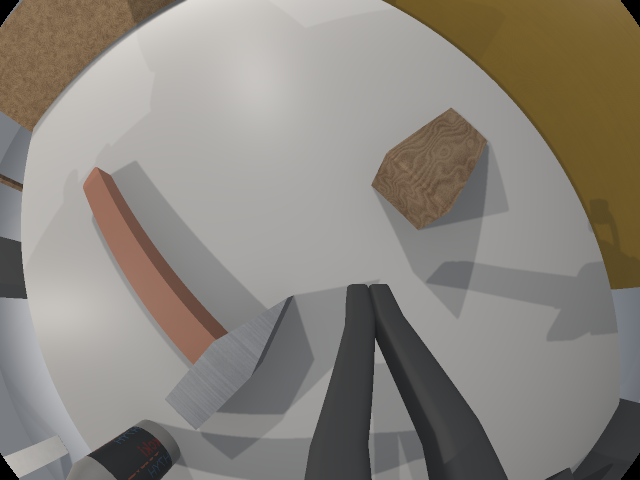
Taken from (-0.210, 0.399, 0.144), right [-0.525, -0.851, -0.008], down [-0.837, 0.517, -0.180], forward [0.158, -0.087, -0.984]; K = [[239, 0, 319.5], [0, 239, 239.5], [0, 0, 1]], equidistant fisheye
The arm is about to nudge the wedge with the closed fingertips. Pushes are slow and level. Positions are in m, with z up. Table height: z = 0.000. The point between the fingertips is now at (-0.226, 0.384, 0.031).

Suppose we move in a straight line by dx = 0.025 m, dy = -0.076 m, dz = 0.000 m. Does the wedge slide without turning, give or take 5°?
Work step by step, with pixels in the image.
The push goes from (367, 295) to (449, 180).
In the image, it goes mostly up.
The center of mass is at (435, 162). Projected to the push's height, it's at (446, 150).
The push's line passes right of the center of mass.
Pushing up, right of the center of mass, turns it counterclockwise.
Answer: No

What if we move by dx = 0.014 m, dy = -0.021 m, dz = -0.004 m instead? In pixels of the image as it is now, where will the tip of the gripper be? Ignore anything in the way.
(384, 247)

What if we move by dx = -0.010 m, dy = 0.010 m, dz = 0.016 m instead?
(365, 330)
